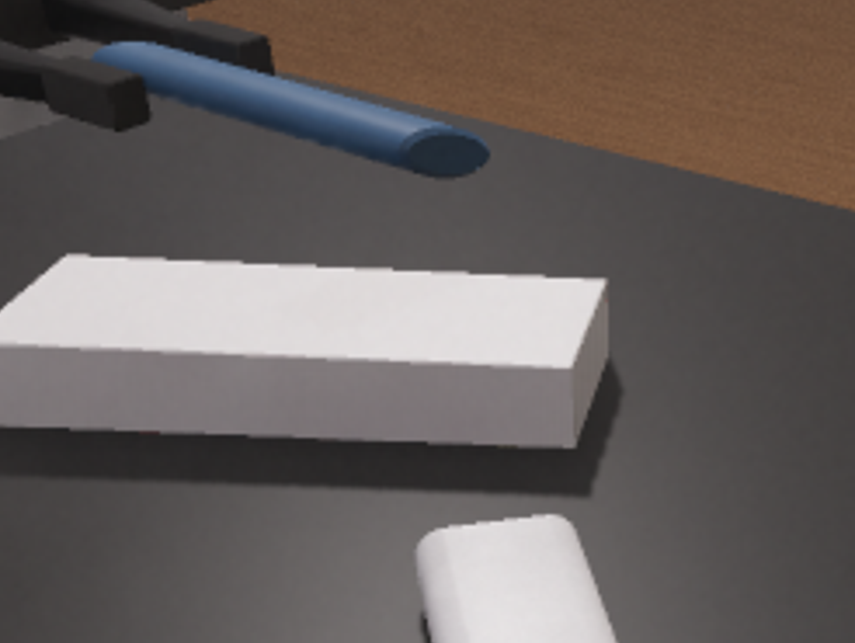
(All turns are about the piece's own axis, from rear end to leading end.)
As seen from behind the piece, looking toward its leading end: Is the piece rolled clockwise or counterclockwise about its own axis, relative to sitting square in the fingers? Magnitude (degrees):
counterclockwise, 20 degrees
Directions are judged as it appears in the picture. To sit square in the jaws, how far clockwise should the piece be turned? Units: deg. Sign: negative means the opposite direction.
-20
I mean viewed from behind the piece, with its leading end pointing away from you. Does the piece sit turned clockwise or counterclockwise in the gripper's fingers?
counterclockwise
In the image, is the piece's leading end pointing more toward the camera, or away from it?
toward
